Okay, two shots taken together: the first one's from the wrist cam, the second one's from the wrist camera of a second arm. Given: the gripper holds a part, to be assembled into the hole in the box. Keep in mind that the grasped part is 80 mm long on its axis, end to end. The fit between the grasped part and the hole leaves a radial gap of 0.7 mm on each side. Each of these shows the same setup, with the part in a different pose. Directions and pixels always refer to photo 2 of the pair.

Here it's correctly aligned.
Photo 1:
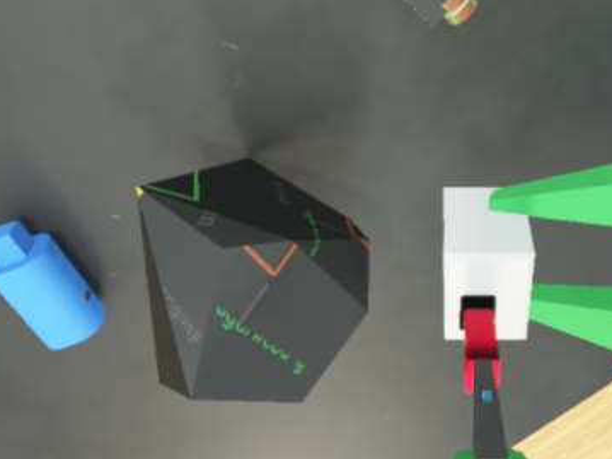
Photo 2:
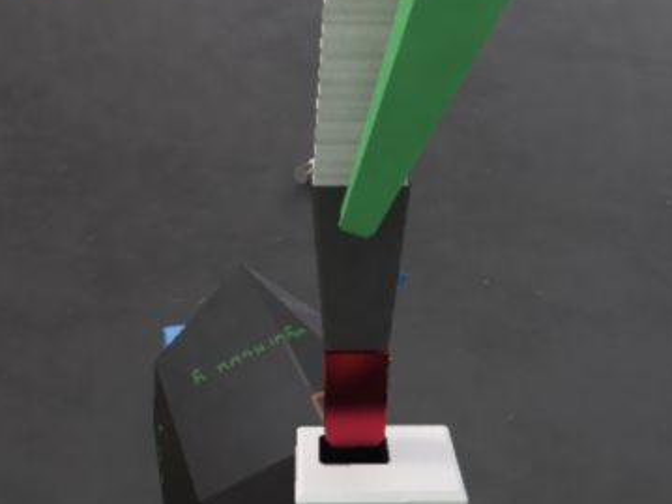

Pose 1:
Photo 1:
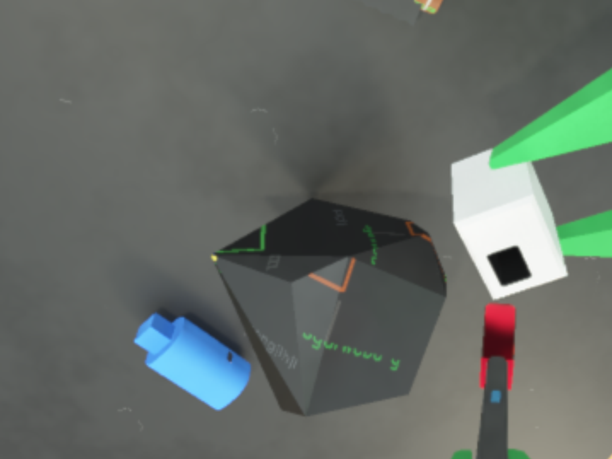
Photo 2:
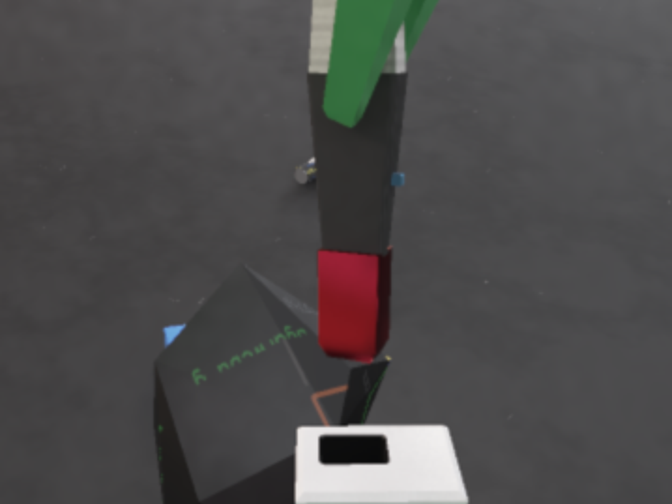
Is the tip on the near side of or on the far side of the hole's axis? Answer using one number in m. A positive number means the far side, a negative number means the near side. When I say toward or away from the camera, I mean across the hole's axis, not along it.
0.0043
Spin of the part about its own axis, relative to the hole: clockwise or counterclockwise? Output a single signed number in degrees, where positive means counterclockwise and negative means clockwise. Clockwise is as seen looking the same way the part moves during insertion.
-23.6
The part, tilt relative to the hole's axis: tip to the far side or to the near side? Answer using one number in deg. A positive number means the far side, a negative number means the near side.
-7.4
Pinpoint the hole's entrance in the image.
[353, 448]
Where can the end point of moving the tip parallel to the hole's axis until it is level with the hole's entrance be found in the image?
[352, 435]
